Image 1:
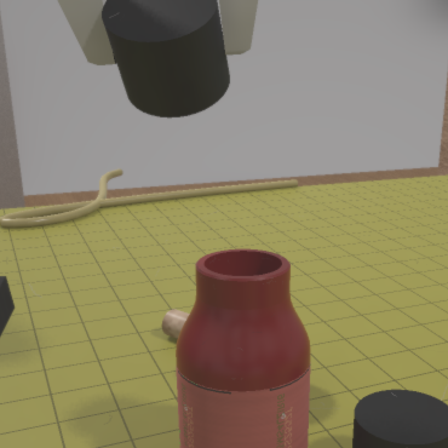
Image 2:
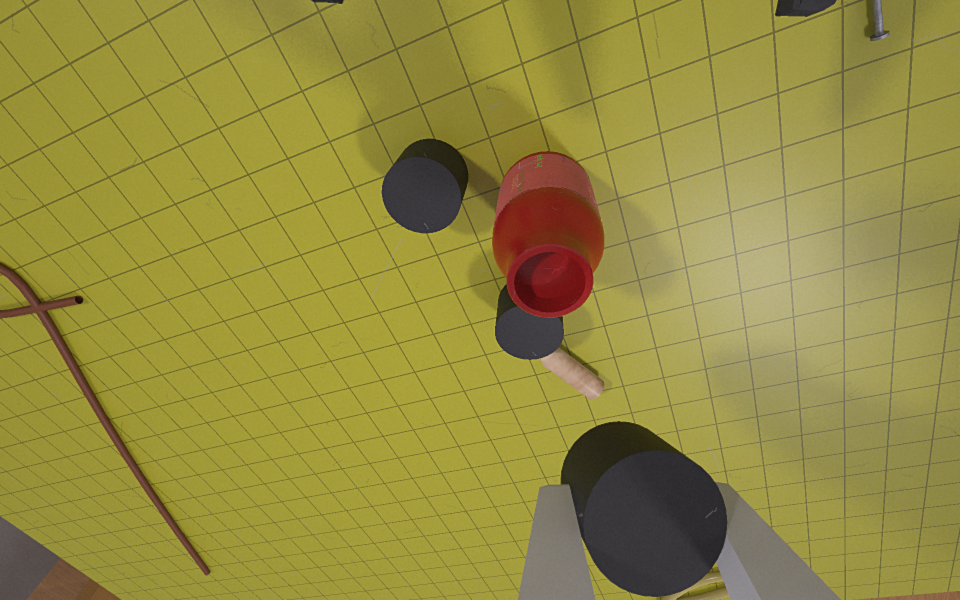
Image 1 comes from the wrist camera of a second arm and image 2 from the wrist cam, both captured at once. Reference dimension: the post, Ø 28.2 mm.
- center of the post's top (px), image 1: (243,262)
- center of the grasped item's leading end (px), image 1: (178,83)
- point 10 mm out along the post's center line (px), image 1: (243,230)
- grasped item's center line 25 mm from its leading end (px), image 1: (160,10)
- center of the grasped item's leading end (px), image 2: (618,479)
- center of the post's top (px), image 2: (549,283)
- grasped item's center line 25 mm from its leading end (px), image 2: (653,521)
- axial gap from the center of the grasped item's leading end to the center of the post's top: 48.0 mm
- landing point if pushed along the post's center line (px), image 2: (599,364)
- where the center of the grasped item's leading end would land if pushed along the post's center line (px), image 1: (184,230)

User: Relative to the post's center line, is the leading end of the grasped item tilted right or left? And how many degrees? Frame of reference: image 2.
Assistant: left, 13°

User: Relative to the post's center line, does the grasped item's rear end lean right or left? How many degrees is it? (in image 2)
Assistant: right, 13°

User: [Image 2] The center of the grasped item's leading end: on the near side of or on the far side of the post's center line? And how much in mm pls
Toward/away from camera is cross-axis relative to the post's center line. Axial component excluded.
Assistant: far side, 36.5 mm

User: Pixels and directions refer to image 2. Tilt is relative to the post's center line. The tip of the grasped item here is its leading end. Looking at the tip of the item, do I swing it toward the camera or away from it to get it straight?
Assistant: Toward

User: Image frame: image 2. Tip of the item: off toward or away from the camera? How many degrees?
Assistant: Away, 32°

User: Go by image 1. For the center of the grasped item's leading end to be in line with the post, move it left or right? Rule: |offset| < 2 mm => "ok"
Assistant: right

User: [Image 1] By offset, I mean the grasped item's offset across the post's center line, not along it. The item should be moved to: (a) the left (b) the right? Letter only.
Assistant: b
